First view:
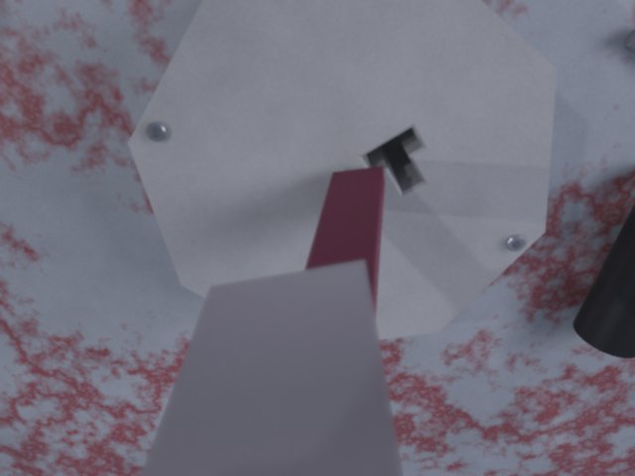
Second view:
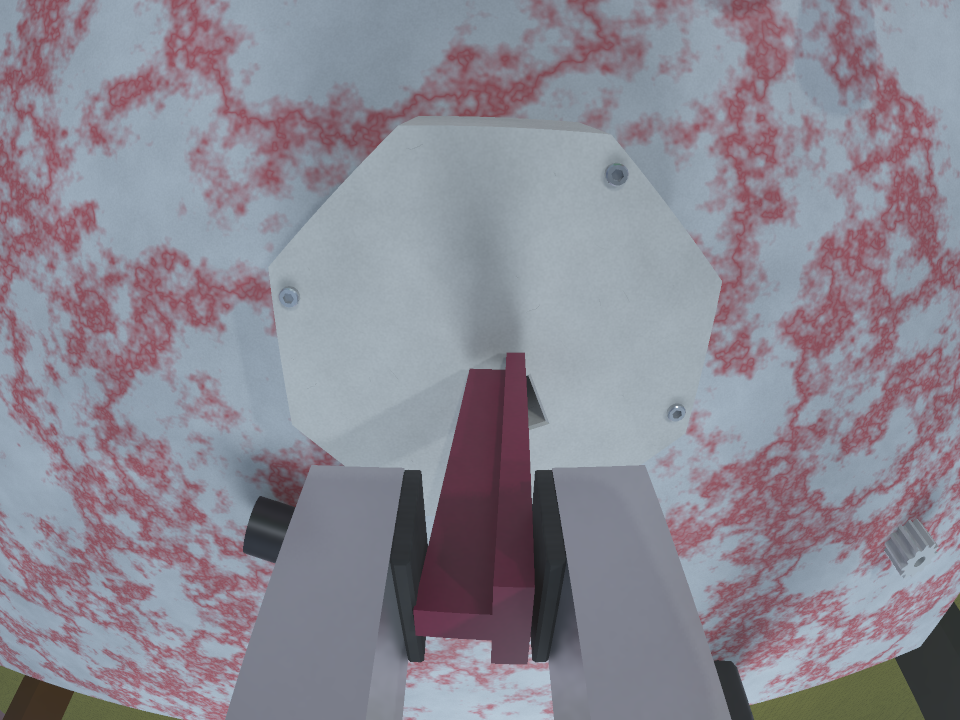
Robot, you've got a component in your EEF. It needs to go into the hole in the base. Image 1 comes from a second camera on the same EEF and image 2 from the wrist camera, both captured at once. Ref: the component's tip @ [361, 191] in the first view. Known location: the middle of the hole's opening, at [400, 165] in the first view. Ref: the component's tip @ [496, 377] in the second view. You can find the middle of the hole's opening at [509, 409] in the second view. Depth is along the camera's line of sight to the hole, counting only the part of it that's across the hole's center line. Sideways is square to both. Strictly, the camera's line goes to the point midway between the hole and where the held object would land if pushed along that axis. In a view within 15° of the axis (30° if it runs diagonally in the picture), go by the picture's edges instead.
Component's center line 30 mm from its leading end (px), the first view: [352, 249]
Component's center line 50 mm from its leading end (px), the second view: [487, 475]
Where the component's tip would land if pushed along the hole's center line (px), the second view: [496, 370]
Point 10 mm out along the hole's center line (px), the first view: [405, 178]

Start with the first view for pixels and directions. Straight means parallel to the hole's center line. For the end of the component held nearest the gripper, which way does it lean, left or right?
left

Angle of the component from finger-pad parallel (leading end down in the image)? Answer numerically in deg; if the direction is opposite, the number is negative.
-4
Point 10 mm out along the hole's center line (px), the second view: [511, 429]

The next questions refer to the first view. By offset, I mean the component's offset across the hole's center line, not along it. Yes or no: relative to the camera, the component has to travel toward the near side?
Yes

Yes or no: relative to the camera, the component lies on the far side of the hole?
Yes

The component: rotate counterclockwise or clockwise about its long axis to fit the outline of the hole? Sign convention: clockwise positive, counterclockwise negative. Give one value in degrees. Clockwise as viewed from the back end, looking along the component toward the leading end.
-21

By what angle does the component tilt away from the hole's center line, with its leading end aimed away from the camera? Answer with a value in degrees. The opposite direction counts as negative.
-2

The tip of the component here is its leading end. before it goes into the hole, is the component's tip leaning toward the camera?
yes
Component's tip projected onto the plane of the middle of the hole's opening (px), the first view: [360, 186]

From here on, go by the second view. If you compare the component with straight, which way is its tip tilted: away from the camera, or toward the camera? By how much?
Away from the camera, 10 degrees

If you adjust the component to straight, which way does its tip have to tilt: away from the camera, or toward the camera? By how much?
Toward the camera, 10 degrees

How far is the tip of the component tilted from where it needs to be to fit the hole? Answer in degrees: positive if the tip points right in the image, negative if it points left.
+3°

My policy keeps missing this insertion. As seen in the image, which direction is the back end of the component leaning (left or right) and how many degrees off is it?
Left, 3 degrees
